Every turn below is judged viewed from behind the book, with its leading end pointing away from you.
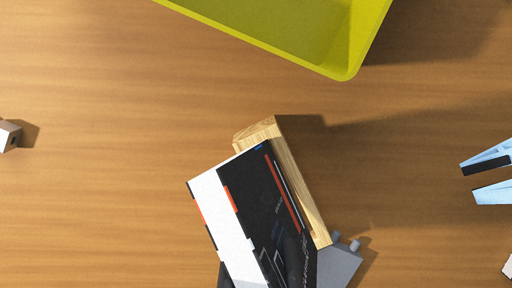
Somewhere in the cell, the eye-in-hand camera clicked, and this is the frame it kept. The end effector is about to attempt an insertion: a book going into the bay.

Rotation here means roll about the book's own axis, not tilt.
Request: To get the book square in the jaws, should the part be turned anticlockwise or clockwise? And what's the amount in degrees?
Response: 23° clockwise
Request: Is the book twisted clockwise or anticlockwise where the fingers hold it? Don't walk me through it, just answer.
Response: anticlockwise
